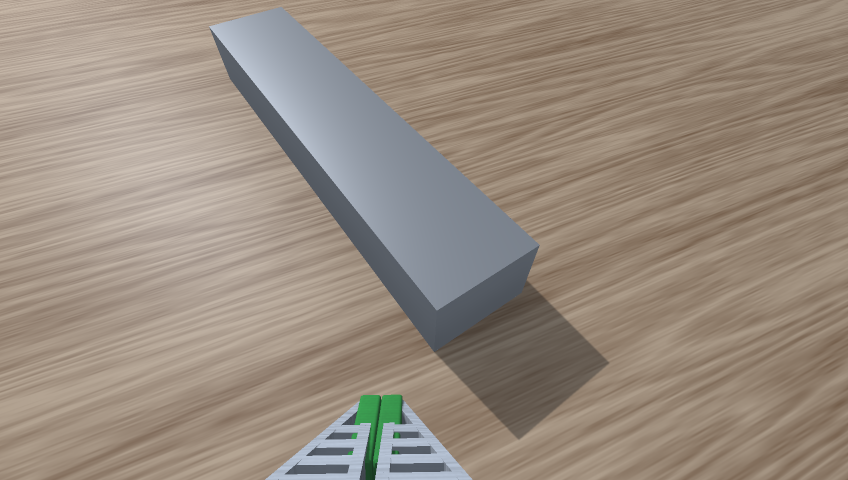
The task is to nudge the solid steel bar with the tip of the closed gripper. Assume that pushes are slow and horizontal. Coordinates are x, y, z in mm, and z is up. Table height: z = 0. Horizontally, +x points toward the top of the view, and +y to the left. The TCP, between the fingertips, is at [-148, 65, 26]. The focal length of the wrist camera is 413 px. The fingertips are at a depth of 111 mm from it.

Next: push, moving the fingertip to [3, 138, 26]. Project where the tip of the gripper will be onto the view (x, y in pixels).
[251, 91]

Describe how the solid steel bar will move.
It slides along with almost no turn.

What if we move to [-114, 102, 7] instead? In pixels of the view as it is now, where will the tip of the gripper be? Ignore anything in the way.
[287, 328]

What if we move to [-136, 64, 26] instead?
[387, 371]

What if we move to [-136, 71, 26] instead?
[362, 370]

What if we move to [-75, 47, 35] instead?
[442, 195]
